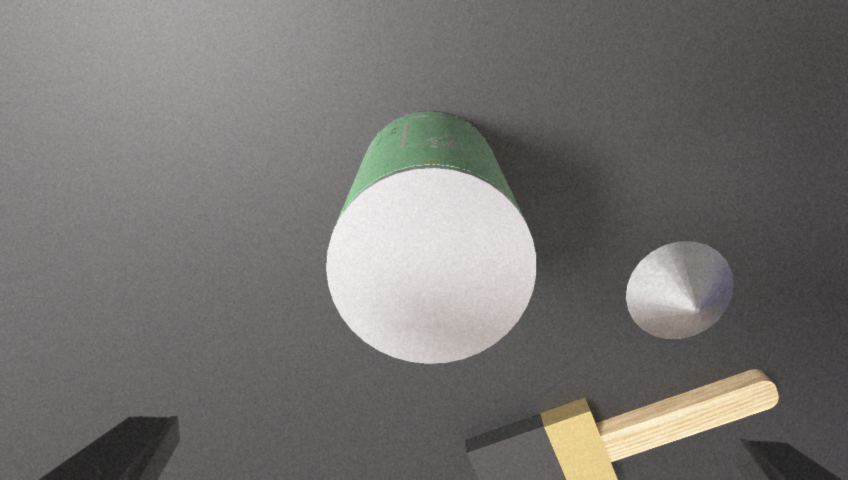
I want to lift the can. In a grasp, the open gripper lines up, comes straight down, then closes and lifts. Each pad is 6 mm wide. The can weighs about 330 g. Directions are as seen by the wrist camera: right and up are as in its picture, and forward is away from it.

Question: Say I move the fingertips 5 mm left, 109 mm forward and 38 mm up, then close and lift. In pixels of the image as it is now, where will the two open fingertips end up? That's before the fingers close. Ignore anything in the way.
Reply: (279, 232) and (576, 245)

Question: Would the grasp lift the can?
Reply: Yes

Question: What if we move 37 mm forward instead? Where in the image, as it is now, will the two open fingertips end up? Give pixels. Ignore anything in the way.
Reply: (235, 385) and (665, 402)

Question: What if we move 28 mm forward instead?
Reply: (223, 393) and (679, 412)

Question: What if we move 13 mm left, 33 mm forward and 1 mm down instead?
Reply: (174, 392) and (615, 410)
